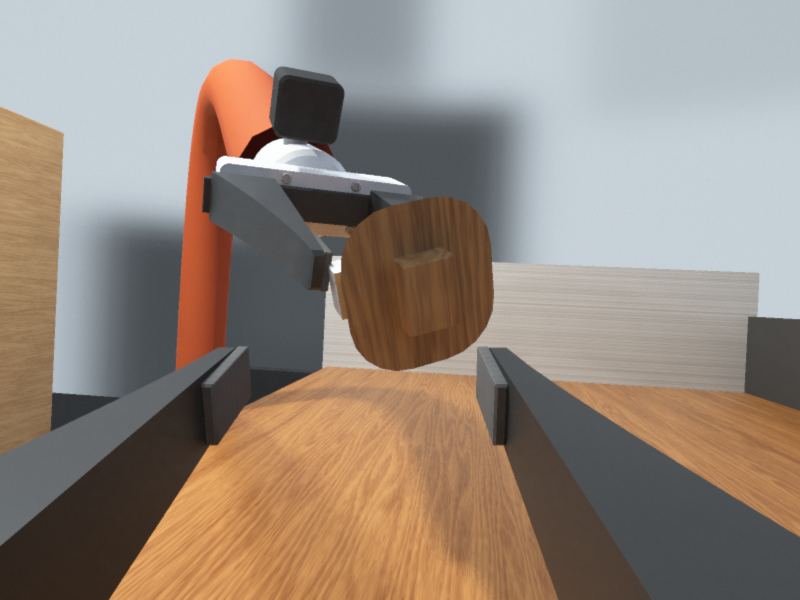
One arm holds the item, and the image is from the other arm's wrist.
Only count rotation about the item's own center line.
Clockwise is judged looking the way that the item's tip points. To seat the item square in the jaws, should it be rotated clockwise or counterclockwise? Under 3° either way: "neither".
counterclockwise
